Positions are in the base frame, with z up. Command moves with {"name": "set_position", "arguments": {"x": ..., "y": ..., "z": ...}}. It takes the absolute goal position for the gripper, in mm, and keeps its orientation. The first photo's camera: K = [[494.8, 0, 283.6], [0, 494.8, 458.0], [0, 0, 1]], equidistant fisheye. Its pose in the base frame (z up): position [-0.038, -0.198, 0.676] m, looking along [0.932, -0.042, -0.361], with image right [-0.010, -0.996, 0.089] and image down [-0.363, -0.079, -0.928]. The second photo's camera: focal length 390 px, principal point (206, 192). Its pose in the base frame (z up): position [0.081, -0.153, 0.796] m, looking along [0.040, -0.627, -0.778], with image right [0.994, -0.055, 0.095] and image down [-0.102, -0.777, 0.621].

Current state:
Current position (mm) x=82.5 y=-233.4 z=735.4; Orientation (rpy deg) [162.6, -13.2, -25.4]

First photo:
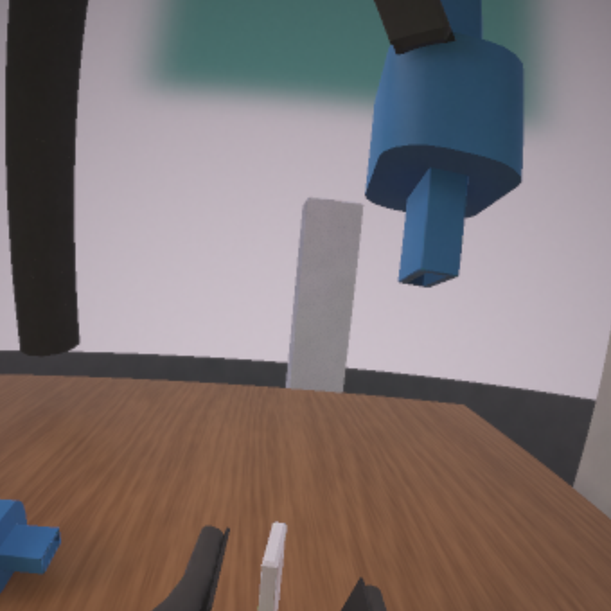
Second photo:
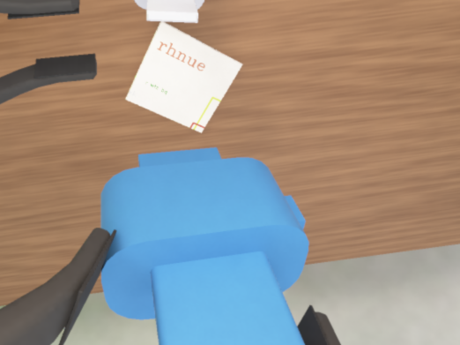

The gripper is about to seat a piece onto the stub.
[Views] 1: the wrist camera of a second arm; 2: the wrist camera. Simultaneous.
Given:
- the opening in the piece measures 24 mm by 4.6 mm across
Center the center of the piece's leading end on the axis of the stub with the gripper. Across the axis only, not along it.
{"name": "set_position", "arguments": {"x": 85.7, "y": -204.2, "z": 735.4}}
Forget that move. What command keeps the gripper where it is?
{"name": "set_position", "arguments": {"x": 82.5, "y": -233.4, "z": 735.4}}
